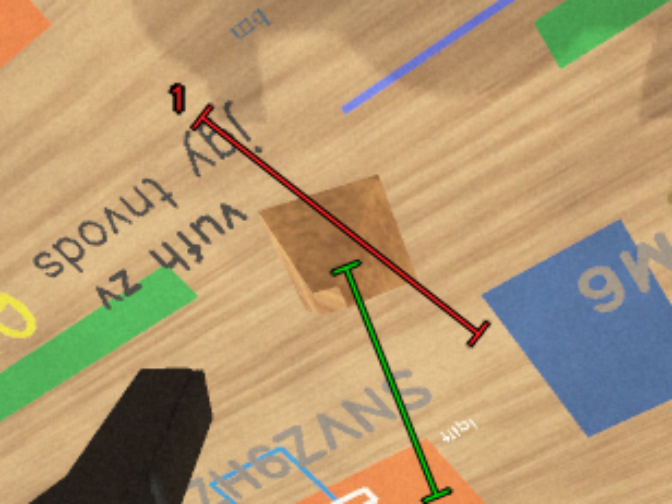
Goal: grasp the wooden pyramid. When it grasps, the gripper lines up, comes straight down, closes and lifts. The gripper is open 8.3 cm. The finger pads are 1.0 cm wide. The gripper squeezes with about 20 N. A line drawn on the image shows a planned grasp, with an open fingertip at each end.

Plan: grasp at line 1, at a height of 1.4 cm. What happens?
It slips out of the fingers as they lift.
